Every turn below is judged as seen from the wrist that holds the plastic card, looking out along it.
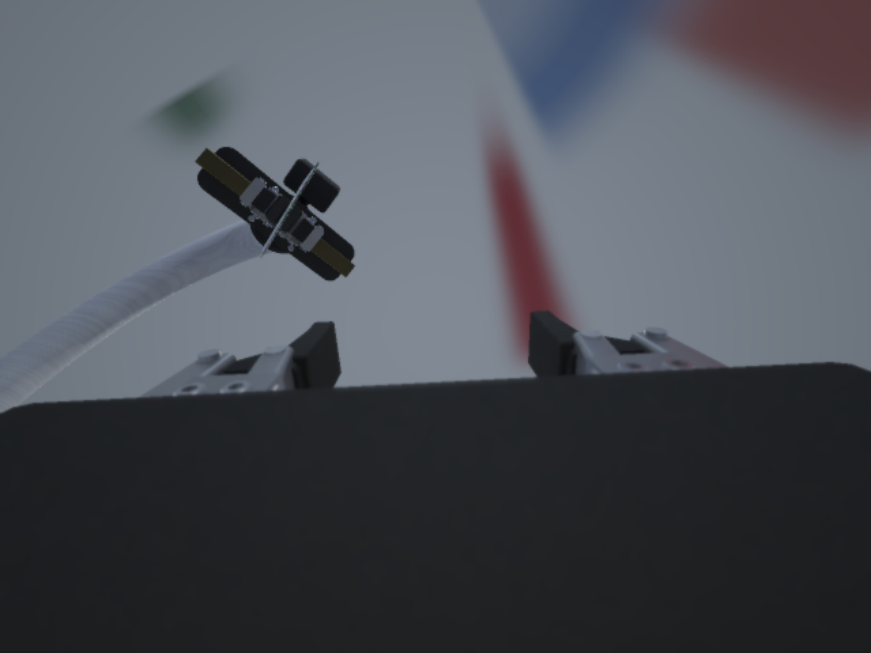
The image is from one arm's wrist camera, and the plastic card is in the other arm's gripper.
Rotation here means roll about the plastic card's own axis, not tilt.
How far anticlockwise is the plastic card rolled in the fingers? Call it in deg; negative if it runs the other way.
-7
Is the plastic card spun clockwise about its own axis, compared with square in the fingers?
yes
